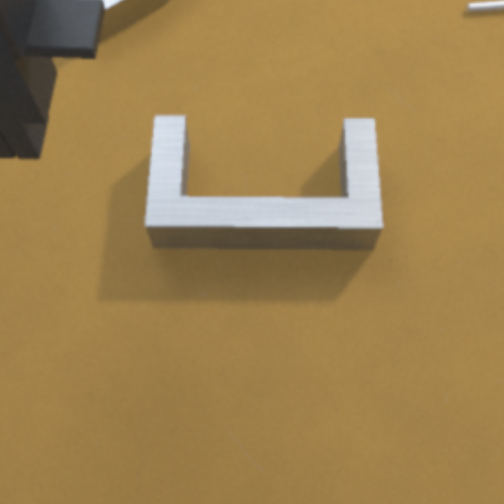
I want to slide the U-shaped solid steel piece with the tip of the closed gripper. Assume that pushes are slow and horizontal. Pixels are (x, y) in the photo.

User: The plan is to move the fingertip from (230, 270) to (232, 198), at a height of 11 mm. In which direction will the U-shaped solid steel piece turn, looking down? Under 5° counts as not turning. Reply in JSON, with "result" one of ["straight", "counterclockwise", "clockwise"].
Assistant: {"result": "clockwise"}
